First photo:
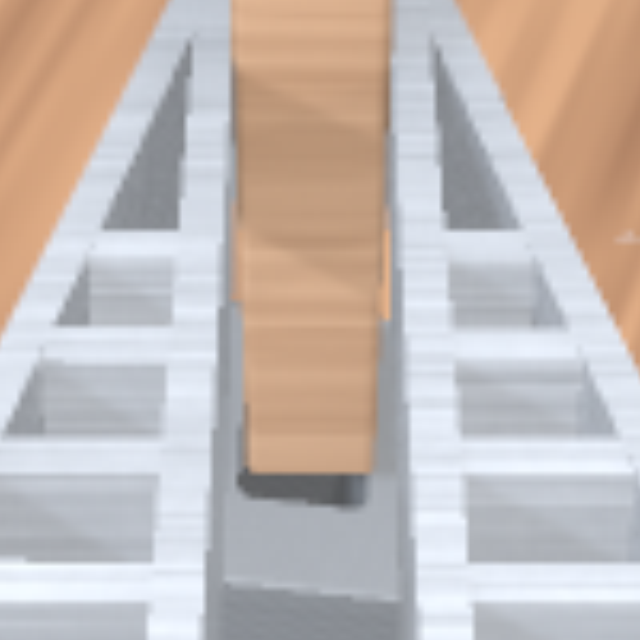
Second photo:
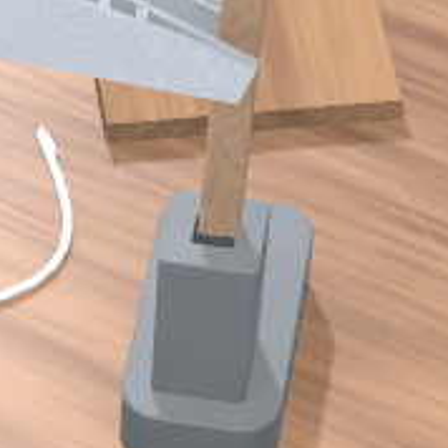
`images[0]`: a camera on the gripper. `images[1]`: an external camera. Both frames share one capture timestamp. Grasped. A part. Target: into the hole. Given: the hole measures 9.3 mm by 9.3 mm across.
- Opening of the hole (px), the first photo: (305, 443)
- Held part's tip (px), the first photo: (311, 416)
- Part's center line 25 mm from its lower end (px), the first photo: (311, 233)
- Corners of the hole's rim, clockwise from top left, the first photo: (244, 377), (371, 392), (367, 510), (236, 496)
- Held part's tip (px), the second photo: (219, 223)
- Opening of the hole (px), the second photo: (215, 230)
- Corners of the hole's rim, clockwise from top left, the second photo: (197, 212), (239, 218), (233, 248), (190, 243)
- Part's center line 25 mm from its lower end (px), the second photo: (230, 129)
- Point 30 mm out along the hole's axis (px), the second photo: (222, 131)
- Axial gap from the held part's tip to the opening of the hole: 2 mm
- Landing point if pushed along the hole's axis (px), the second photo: (219, 231)
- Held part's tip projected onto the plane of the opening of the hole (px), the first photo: (305, 431)

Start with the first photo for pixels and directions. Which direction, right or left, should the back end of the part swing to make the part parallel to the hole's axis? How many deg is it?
9° right

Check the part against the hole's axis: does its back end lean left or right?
Left

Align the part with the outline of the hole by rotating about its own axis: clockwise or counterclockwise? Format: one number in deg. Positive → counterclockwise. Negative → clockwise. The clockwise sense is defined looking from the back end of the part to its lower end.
-3

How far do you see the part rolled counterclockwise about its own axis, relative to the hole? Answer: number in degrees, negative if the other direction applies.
3

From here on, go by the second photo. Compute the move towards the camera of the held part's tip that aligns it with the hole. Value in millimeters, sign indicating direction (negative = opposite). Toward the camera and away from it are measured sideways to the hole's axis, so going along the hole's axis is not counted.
0
